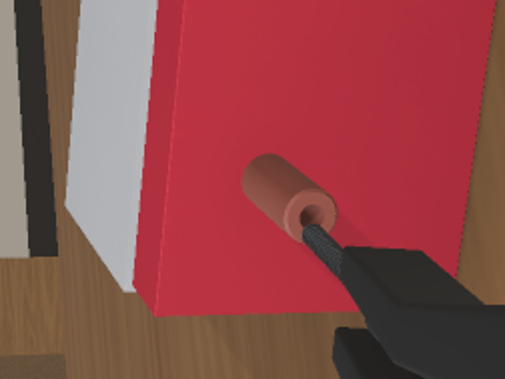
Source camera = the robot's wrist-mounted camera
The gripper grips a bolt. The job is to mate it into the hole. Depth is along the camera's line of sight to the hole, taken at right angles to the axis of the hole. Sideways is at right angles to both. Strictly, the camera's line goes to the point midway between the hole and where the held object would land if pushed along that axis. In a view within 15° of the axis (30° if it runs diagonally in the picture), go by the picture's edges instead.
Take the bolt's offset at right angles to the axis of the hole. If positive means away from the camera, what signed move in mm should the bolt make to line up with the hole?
+2.4 mm
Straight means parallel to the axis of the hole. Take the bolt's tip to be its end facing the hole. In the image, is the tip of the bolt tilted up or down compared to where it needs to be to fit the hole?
up
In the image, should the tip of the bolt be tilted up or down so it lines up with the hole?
down
